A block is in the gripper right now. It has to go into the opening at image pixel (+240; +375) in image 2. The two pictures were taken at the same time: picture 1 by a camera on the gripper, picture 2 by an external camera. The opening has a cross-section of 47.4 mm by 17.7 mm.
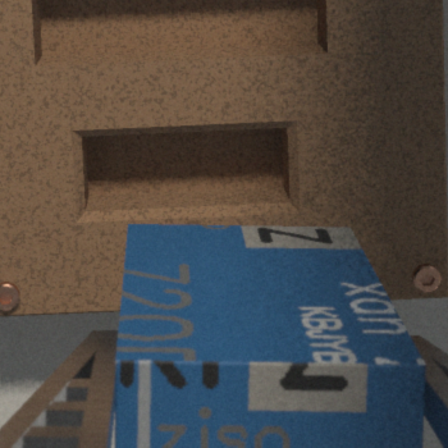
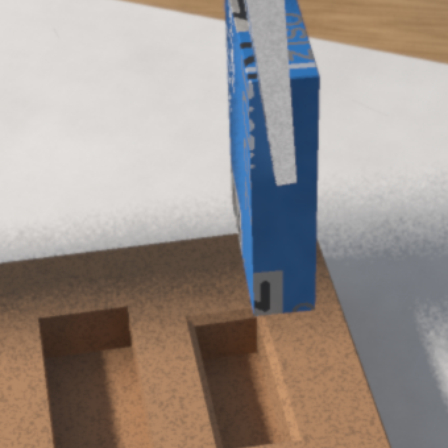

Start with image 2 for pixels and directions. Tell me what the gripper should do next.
Roll the block 3° counterclockwise, as seen from its rear end. Shift the block 8 mm left and 11 mm towards the camera. Then push it straight in.
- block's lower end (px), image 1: (238, 261)
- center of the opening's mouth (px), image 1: (186, 172)
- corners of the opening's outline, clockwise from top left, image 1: (80, 138), (288, 129), (291, 205), (84, 214)
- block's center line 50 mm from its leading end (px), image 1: (260, 367)
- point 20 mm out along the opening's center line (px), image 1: (188, 196)
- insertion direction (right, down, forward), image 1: [0.00, -0.10, 0.99]
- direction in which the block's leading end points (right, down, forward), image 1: [0.00, -0.09, 1.00]
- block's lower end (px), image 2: (271, 255)
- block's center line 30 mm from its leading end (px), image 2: (270, 157)
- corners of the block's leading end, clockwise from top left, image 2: (232, 203), (288, 198), (315, 311), (253, 317)
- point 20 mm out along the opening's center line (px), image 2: (239, 319)
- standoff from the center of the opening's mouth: 32 mm
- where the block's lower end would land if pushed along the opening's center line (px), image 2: (272, 346)
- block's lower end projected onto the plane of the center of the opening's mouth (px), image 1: (228, 213)
